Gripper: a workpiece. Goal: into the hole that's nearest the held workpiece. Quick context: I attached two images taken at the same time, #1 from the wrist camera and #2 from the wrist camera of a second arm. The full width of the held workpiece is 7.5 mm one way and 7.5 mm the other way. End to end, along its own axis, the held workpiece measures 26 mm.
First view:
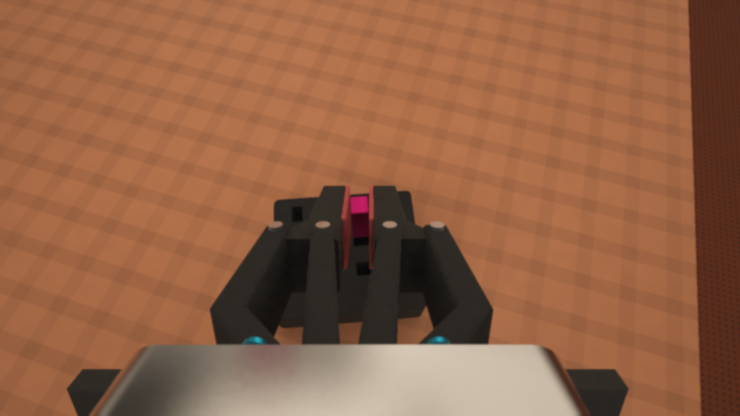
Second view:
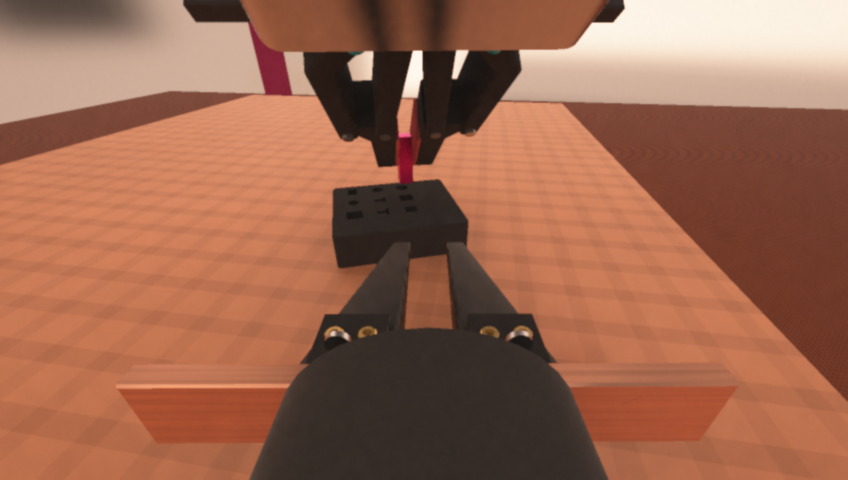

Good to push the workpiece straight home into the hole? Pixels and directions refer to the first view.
Yes. It's lined up and straight, so guide it straight in.

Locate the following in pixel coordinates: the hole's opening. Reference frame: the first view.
x=361, y=238

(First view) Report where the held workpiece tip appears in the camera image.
x=360, y=229

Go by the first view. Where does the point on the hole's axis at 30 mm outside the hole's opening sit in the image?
x=359, y=211

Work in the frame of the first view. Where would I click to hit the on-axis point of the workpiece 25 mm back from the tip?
x=359, y=206

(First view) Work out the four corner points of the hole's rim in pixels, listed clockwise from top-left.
x=352, y=231, x=368, y=230, x=369, y=245, x=353, y=246

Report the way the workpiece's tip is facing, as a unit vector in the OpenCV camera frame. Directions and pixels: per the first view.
[0.00, 0.43, 0.90]

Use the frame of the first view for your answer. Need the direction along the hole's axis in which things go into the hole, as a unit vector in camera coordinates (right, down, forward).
[0.00, 0.44, 0.90]

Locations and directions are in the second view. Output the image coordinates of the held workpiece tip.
x=405, y=181

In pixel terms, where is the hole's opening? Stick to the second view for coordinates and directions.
x=406, y=197

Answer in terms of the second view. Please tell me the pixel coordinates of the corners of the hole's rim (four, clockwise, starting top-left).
x=398, y=195, x=411, y=194, x=414, y=199, x=400, y=201

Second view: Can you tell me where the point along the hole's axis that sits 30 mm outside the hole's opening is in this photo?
x=404, y=146

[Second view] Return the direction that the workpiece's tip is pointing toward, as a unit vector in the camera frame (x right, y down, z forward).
[0.00, 0.84, 0.55]

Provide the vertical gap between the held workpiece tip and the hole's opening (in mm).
10 mm

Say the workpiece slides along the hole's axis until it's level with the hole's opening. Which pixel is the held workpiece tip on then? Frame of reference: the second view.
x=406, y=197

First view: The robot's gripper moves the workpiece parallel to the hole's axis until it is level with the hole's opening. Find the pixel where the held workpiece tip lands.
x=361, y=237
